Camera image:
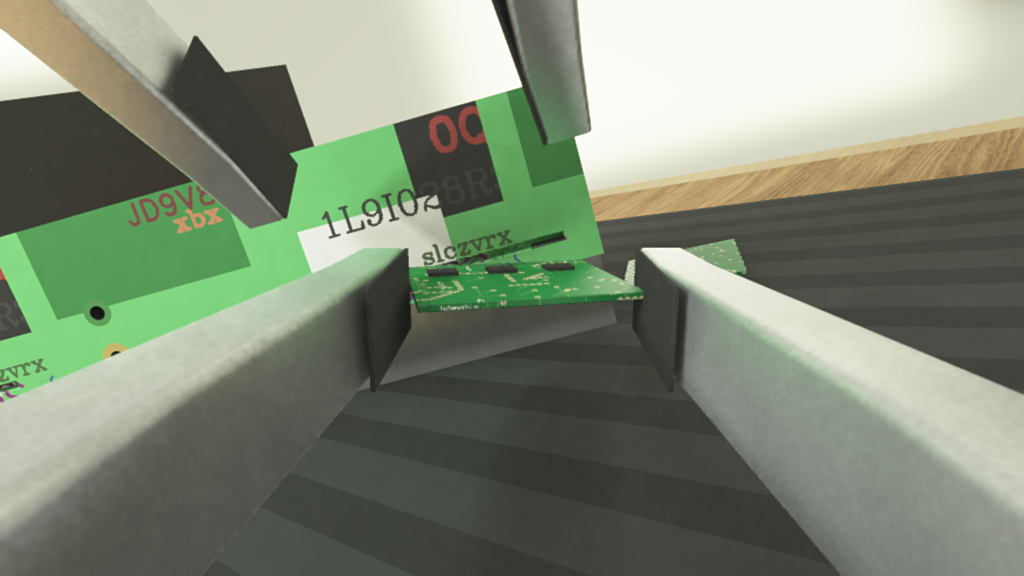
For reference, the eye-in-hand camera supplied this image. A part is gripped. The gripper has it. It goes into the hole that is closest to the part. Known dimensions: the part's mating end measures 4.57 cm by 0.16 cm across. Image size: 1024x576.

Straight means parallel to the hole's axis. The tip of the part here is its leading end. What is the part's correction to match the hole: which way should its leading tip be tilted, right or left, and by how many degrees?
Right, 13 degrees
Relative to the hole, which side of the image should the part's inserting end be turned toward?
Right
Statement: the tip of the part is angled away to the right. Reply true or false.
false
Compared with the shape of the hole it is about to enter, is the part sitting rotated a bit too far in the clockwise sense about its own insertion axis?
Yes
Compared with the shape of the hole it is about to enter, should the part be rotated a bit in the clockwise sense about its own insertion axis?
No
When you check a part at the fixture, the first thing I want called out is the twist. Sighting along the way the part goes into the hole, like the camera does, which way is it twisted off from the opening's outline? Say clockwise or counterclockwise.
clockwise
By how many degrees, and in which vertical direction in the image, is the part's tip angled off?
3° down
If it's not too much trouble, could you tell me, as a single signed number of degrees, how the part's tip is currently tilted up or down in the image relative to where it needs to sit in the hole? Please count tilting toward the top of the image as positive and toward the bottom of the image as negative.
-3°
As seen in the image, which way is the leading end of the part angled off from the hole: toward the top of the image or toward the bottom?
bottom
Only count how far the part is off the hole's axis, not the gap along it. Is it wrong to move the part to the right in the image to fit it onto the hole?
Yes
